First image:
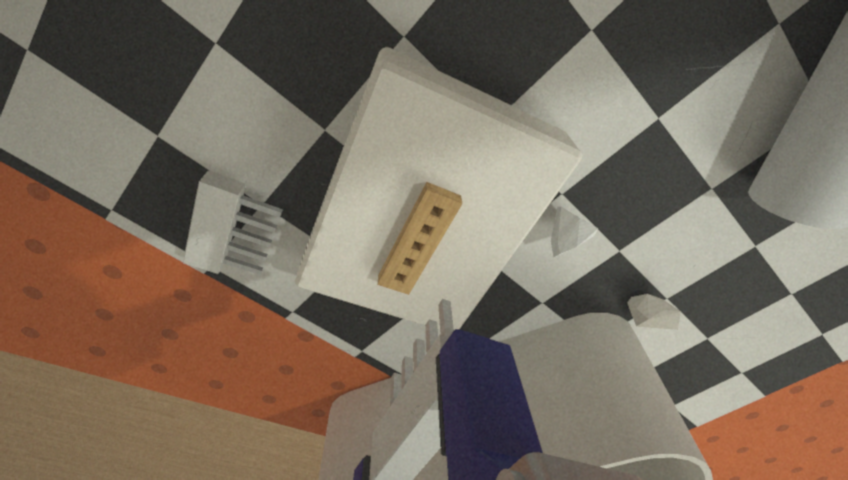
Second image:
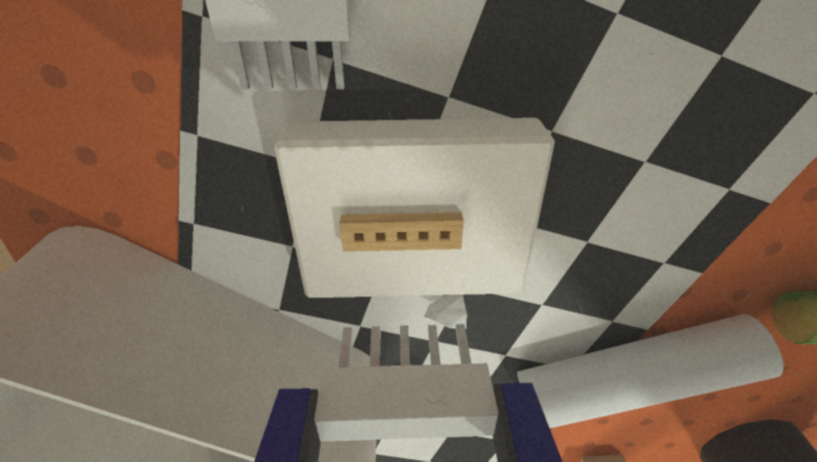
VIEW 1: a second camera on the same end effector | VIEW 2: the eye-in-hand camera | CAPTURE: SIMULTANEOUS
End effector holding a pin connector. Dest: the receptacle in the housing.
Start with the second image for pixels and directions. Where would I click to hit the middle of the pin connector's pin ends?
[404, 328]
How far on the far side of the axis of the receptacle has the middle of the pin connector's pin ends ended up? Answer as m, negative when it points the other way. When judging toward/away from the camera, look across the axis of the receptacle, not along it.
-0.0001
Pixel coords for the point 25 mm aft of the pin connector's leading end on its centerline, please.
[406, 409]
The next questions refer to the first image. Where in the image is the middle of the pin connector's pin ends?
[418, 342]
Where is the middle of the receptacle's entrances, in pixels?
[417, 246]
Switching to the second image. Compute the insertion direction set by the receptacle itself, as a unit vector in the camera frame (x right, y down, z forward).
[-0.02, -0.58, 0.81]
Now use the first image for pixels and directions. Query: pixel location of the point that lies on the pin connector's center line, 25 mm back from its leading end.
[420, 426]
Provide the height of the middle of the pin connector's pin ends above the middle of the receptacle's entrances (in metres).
0.0442 m
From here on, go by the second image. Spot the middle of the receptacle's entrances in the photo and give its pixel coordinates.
[401, 236]
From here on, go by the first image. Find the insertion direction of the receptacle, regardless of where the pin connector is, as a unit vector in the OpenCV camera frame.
[-0.02, -0.58, 0.81]
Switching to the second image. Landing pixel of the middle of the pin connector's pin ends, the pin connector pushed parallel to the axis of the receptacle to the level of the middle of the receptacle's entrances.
[402, 236]
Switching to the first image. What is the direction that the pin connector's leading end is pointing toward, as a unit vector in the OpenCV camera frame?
[-0.03, -0.58, 0.82]
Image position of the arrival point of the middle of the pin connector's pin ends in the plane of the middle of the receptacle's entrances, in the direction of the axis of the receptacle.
[417, 246]
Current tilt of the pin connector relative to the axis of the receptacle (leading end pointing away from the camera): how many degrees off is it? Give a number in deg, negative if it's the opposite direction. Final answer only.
0
